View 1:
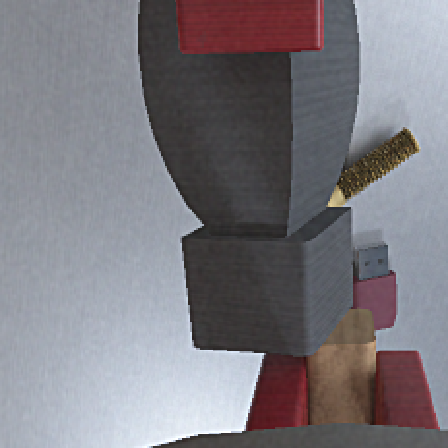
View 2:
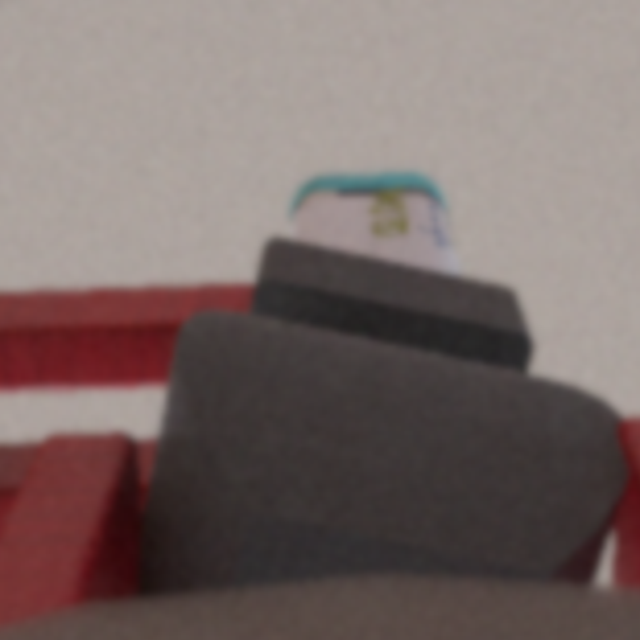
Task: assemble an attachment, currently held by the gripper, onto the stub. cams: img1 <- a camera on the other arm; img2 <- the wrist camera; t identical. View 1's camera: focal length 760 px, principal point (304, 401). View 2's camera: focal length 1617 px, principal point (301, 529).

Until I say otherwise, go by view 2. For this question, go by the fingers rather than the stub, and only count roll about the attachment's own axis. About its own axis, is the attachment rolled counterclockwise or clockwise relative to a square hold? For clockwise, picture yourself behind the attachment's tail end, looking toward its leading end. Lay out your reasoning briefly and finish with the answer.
Across its leading end, its midline runs from (246, 325) to (495, 378)
Square in the fingers, that would run from (243, 356) to (499, 348)
So it's rolled about 15° clockwise
Answer: clockwise
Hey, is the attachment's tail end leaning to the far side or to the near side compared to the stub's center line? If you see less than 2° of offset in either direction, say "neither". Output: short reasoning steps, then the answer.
Leading end at (371, 352)
50 mm back along its center line: (378, 543)
If it were straight, that would be at (377, 550)
The difference has a component of 6.6 px to the near side
At about 11.81 px/mm, that's 6.6 / 11.81 = 0.6 mm
Its tail end leans asin(0.6 / 50) = 1° that way, so its leading end points to the far side
Answer: neither
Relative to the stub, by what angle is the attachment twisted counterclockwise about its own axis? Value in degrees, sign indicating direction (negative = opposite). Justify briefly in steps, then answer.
Across its leading end, its midline runs from (246, 325) to (495, 378)
Matched to the stub, that would run from (243, 356) to (499, 348)
So it's rolled about 15° clockwise
Answer: -15
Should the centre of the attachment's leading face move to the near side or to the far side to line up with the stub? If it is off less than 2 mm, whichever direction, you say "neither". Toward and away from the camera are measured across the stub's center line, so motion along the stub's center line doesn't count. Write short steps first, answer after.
View 2: leading end at (371, 352), stub at (375, 444)
View 1: leading end at (278, 325), stub at (340, 325)
Let g be the gap along the axis, d the offset away from view 2's camera, and s the offset to the right in view 2
s ≈ -0.1 mm
In view 2 it looks -9.7 mm out along the axis: 0.36 g + 0.93 d = -9.7
In view 1 it looks 0.2 mm out along the axis: 0.94 g + 0.33 s = 0.2
Solving: g = 0.2 mm, d = -10.5 mm
Answer: far side
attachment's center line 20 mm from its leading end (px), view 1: (271, 204)
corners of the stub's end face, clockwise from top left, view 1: (309, 309), (372, 308), (376, 343), (305, 344)
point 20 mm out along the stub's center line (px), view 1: (339, 204)
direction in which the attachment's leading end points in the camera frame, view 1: [0.04, 0.91, 0.42]
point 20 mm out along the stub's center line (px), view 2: (378, 518)
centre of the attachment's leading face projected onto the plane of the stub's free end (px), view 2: (371, 351)
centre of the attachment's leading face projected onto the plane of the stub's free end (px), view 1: (278, 326)
